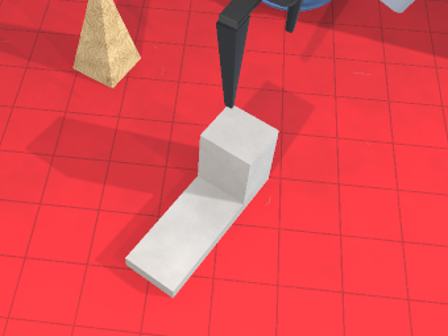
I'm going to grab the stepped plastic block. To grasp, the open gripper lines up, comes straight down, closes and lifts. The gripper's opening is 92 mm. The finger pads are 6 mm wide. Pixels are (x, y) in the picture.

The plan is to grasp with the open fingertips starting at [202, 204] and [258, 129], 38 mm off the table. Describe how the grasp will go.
It's held firmly, and lifts cleanly.
